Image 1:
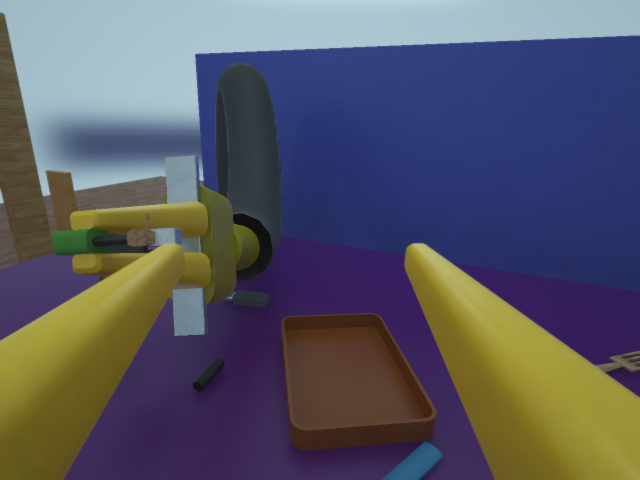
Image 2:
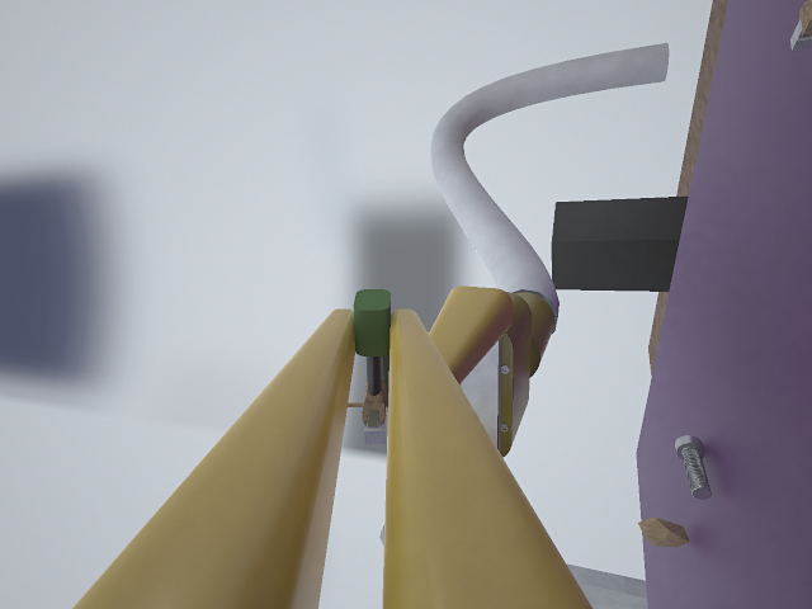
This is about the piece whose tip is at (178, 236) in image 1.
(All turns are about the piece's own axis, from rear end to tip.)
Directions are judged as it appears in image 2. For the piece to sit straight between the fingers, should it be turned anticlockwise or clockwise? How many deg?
0°
